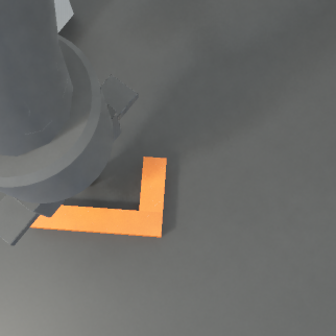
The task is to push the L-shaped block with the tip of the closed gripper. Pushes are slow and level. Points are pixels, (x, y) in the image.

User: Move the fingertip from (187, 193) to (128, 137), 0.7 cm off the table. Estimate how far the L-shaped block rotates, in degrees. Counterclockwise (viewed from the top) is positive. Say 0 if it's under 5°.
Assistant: 33
